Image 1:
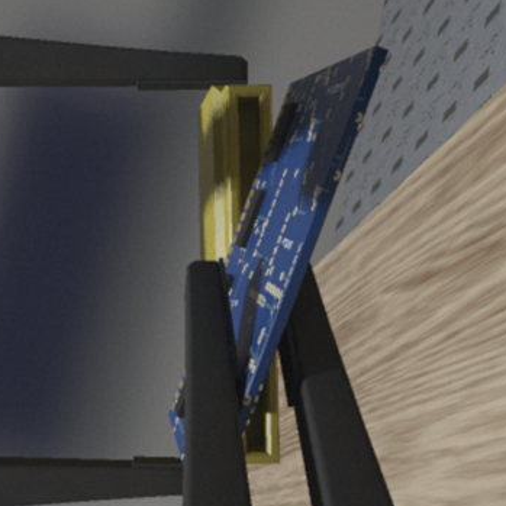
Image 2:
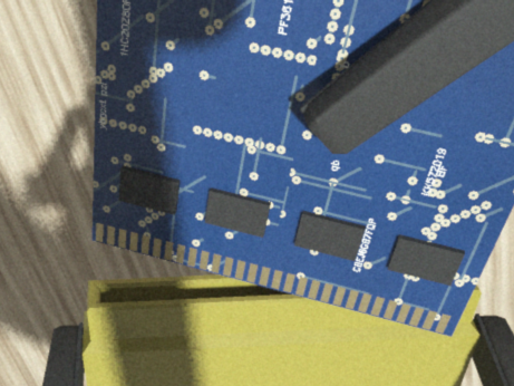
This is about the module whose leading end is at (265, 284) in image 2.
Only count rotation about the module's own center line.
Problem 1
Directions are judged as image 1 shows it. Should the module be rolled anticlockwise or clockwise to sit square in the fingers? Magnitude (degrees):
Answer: Anticlockwise, 21°
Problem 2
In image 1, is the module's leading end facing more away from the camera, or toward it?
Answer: Away
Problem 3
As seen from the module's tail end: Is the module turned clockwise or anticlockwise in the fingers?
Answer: Clockwise
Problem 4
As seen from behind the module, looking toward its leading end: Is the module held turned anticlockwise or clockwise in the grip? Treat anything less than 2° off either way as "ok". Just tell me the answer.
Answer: Clockwise
